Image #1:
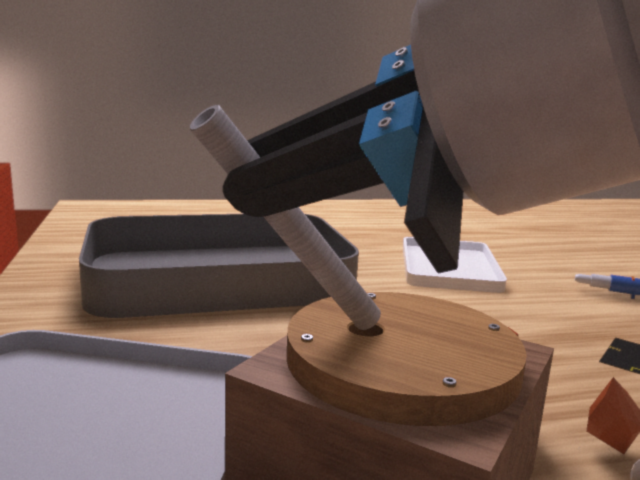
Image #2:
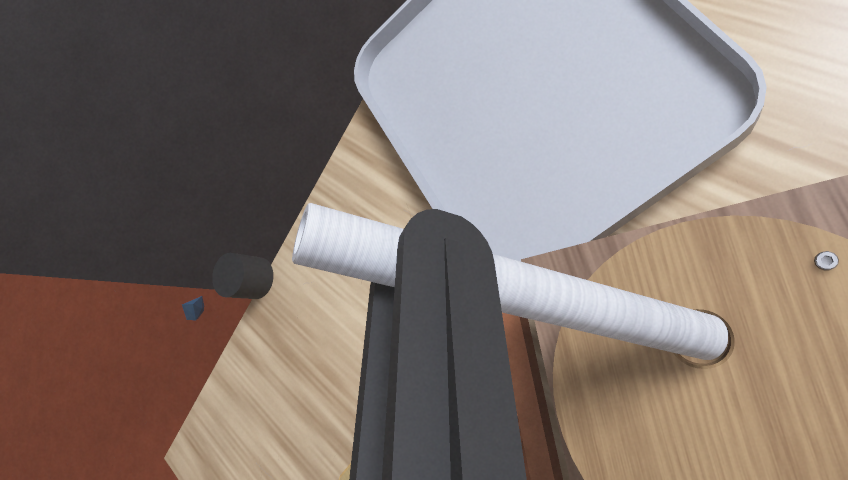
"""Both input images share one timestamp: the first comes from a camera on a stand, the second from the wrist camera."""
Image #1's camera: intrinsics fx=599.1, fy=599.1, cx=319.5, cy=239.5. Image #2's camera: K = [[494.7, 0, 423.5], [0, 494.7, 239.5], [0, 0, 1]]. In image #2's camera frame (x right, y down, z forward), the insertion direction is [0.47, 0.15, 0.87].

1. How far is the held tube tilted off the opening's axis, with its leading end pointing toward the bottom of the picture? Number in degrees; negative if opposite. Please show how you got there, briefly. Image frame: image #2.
Leading end at (706, 337)
50 mm back along its center line: (567, 301)
If it were straight, that would be at (714, 342)
The difference has a component of 41.8 px toward the top of the picture
At about 4.44 px/mm, that's 41.8 / 4.44 = 9.4 mm
Its back end leans asin(9.4 / 50) = 11° that way, so its leading end points toward the bottom of the picture
Answer: 11
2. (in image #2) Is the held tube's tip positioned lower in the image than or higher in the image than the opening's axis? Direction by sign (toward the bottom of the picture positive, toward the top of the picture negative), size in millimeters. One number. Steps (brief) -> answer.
Leading end at (706, 337), opening at (700, 338)
Gap along the axis ≈ 4.4 mm
Pushed straight in, it lands at (706, 336)
Its miss has a component of 2.0 px toward the top of the picture
Scale that way ≈ 3.43 px/mm
Offset = 2.0 / 3.43 = 0.6 mm
Answer: -0.6
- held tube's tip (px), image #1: (367, 317)
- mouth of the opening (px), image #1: (366, 328)
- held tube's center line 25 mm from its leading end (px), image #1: (340, 283)
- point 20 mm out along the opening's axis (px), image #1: (369, 286)
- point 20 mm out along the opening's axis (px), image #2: (701, 340)
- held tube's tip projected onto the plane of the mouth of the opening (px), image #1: (367, 326)
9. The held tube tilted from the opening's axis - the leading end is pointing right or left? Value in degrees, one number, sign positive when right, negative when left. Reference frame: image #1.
31
